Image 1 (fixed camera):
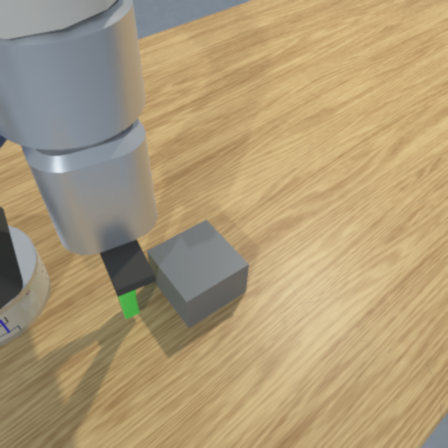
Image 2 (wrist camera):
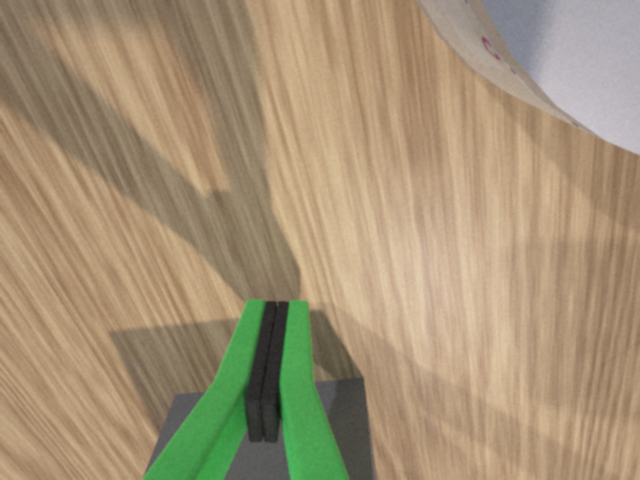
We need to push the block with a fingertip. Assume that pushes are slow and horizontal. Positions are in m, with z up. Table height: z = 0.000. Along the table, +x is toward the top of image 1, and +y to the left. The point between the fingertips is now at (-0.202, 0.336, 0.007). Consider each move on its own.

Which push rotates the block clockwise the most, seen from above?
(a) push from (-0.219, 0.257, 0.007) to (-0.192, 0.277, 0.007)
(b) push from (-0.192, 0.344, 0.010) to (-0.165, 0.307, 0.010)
(b)
